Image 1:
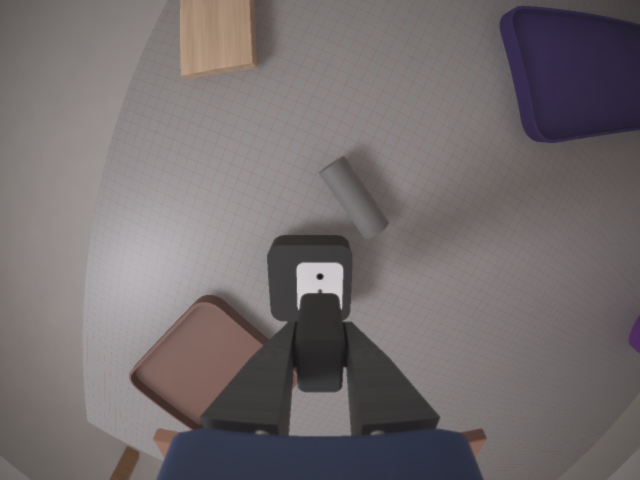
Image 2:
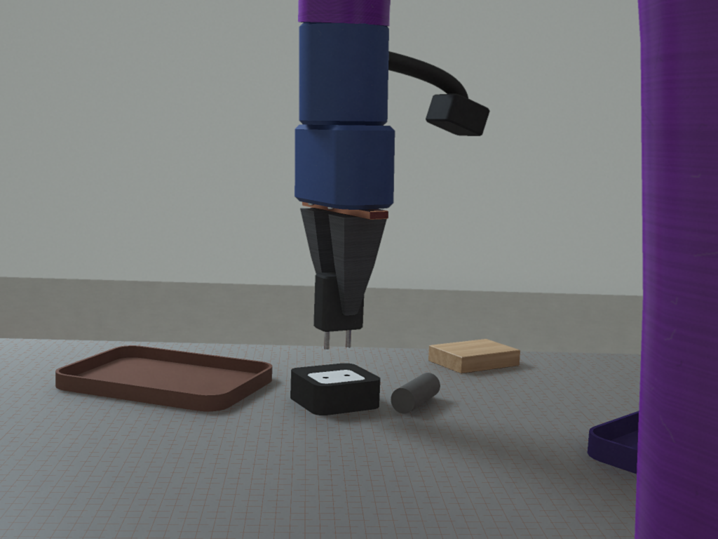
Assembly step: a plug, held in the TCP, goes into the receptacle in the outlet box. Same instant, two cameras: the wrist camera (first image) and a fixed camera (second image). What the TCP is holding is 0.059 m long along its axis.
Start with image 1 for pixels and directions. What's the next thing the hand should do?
It's lined up and straight, so guide it straight in.
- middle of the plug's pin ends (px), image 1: [320, 305]
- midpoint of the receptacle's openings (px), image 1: [320, 289]
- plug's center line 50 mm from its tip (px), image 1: [319, 355]
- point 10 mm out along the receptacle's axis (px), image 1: [320, 296]
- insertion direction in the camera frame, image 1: [0.00, -0.30, 0.95]
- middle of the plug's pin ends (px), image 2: [337, 348]
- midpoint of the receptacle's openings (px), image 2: [336, 376]
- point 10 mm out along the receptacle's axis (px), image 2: [336, 364]
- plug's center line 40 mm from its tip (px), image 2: [339, 298]
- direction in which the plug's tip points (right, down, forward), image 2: [-0.04, 0.99, 0.15]
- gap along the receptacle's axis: 22.8 mm
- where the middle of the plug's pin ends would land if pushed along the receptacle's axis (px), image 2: [336, 376]
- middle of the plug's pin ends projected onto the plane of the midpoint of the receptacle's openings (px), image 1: [320, 289]
